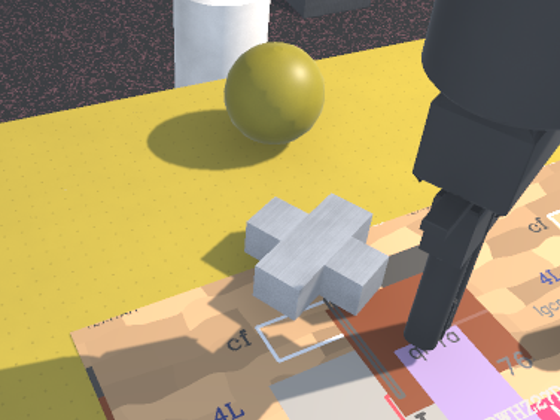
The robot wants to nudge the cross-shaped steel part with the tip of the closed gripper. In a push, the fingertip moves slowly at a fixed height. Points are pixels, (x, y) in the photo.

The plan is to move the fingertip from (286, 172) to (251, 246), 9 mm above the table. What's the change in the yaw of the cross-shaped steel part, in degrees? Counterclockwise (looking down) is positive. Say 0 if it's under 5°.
40
